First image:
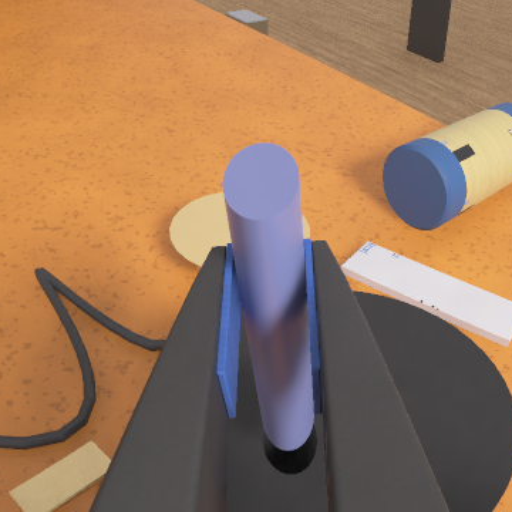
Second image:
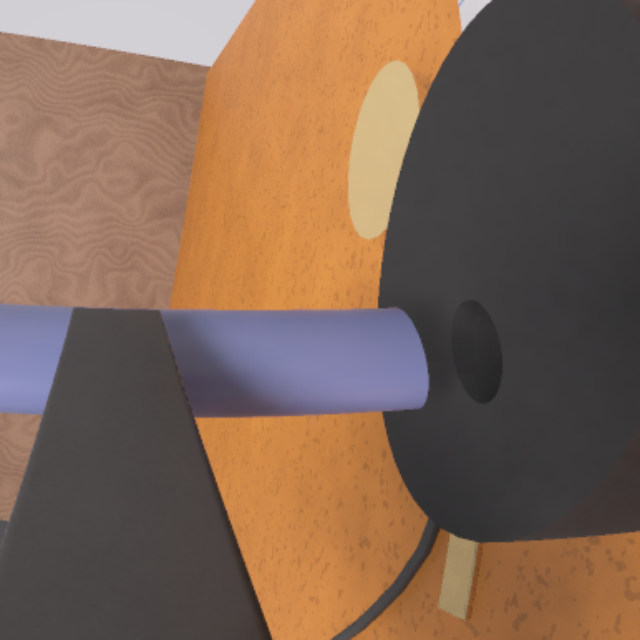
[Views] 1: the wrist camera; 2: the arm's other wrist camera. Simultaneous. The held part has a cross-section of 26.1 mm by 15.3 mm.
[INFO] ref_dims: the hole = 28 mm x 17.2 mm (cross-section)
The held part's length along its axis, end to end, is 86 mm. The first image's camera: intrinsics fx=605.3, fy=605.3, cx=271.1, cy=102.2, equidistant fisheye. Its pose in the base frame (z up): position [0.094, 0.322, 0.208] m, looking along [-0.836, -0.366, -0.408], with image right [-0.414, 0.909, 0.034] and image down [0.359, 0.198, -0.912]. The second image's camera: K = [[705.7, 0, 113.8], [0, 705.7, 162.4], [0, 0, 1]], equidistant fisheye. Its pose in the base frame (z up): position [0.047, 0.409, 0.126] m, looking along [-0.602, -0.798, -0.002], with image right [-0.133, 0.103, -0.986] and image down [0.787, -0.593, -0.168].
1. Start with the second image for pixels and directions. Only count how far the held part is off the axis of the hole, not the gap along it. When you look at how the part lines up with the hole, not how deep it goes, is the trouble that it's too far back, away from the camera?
No
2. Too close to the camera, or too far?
Too close.
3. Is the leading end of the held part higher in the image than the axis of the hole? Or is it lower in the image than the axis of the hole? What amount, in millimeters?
lower, 3 mm
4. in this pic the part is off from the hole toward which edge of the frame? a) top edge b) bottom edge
b
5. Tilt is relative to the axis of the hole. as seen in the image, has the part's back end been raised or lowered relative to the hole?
it's been lowered.
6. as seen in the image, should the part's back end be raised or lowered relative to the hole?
it should be raised.
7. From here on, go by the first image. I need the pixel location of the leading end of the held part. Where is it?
x=287, y=412
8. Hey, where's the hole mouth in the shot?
x=289, y=438
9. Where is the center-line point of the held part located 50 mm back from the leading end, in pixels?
x=274, y=301
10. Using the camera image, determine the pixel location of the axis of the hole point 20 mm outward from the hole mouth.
x=293, y=401
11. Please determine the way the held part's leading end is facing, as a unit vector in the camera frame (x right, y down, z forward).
[0.08, 0.87, 0.48]
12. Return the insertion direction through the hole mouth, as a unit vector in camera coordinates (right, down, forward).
[-0.03, 0.91, 0.41]
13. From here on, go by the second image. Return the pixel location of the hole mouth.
x=475, y=349
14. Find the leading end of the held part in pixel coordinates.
x=405, y=356
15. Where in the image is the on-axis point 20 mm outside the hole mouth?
x=395, y=341
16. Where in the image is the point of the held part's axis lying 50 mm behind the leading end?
x=165, y=361
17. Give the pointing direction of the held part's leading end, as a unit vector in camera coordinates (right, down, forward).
[1.00, 0.03, 0.02]
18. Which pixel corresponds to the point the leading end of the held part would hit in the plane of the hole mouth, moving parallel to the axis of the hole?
x=475, y=363
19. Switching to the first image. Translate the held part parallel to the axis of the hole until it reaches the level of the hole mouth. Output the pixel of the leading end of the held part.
x=284, y=444
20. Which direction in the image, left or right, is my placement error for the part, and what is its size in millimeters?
Left, 1 mm
